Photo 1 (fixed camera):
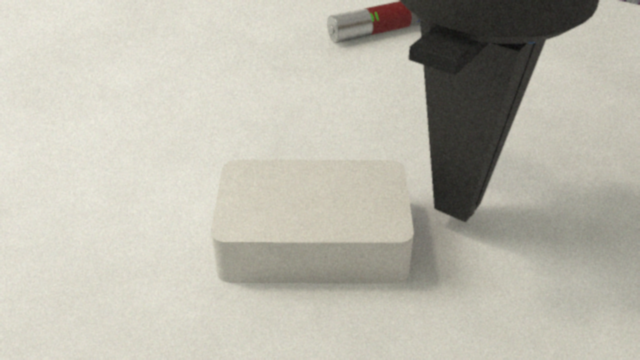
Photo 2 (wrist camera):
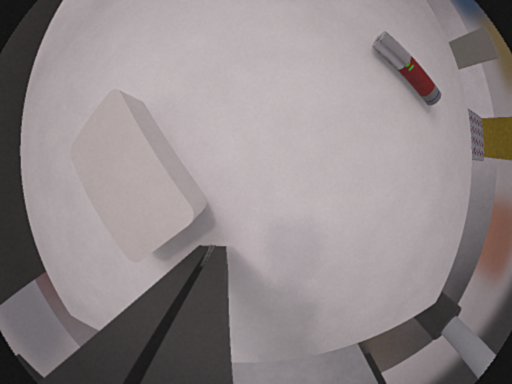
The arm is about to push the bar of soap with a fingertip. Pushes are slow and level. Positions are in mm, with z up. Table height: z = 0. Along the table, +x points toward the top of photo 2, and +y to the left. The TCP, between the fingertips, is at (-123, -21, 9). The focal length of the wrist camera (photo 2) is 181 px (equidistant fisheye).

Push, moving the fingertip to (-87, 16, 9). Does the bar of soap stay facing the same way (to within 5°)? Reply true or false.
true
